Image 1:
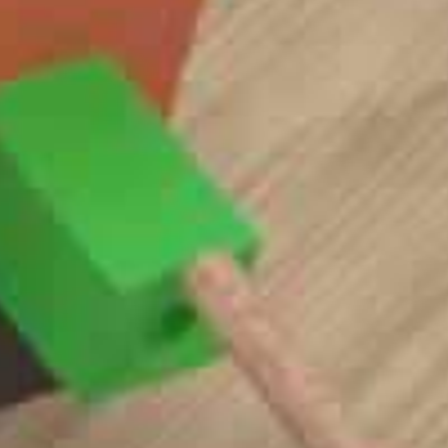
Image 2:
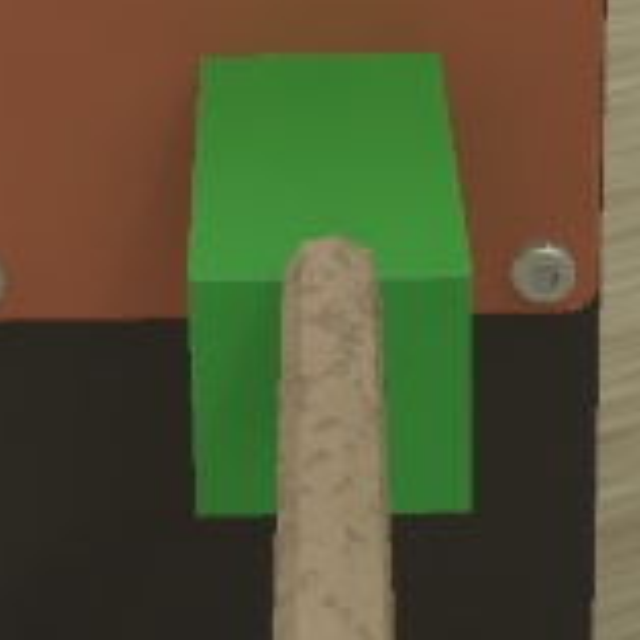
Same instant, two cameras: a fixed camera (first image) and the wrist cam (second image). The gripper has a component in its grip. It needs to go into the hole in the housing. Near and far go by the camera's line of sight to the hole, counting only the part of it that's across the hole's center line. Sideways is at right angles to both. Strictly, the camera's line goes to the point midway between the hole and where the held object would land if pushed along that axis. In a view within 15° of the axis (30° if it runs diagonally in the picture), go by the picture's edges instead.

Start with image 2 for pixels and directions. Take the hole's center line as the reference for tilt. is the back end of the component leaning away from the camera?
yes
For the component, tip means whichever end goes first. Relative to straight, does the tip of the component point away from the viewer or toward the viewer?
toward
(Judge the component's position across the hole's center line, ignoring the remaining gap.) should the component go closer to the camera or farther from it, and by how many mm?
farther from the camera, 12.3 mm
